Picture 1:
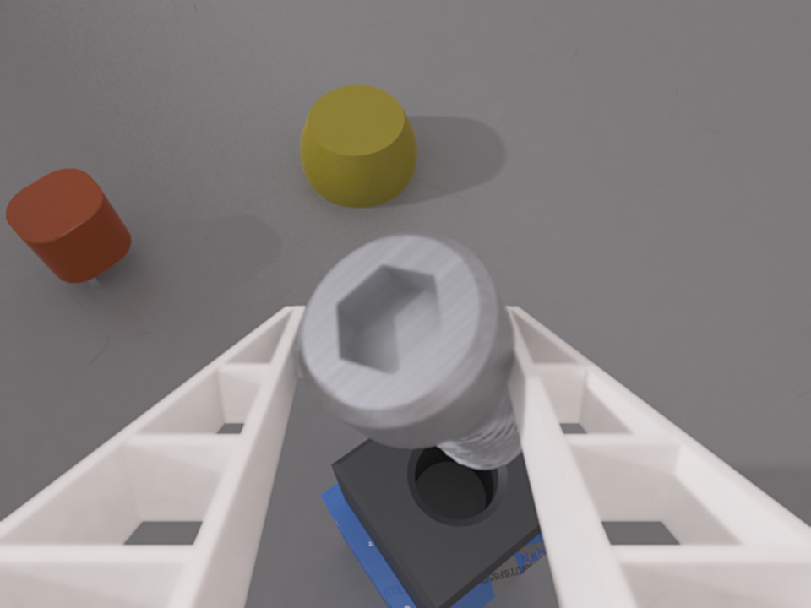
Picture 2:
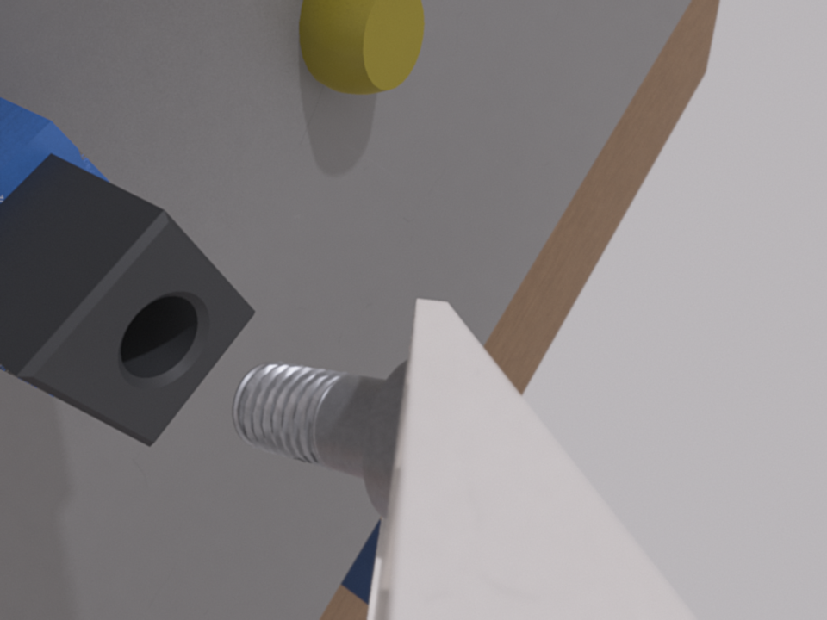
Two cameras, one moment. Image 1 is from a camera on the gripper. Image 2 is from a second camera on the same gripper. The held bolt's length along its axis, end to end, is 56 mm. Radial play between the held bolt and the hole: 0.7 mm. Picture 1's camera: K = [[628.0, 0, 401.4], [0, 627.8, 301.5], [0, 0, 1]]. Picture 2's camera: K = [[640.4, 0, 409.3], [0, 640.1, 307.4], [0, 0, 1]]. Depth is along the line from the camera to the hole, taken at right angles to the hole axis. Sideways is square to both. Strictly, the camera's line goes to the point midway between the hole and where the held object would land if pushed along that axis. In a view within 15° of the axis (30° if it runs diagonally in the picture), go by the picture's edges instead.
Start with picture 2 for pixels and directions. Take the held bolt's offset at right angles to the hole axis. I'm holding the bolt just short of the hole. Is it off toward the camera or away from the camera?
It's off away from the camera.
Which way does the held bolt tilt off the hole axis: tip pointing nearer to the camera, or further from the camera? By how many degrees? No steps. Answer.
further, 17°
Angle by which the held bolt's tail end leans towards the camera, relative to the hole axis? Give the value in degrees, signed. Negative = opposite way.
17
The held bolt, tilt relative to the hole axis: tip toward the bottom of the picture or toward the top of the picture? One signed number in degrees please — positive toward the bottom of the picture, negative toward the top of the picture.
13
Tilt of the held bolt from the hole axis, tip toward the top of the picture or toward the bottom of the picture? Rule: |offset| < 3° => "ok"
down
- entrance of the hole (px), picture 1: (457, 474)
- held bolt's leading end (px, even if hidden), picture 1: (485, 425)
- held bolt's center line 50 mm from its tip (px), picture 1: (401, 332)
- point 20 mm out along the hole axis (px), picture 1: (464, 452)
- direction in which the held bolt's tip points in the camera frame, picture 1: [0.36, 0.44, 0.82]
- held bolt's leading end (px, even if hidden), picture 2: (265, 404)
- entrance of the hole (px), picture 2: (166, 340)
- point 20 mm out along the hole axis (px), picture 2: (224, 377)
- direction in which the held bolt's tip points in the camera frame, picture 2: [-0.80, -0.06, 0.60]
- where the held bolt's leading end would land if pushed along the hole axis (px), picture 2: (179, 349)
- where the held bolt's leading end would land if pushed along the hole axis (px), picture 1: (472, 460)
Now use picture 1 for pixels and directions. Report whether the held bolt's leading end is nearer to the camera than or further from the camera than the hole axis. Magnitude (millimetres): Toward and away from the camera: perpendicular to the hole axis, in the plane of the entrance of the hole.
further, 4.6 mm
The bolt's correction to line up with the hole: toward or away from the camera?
Toward
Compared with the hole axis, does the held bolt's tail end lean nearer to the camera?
yes
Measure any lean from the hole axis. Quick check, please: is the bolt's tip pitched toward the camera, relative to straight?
No
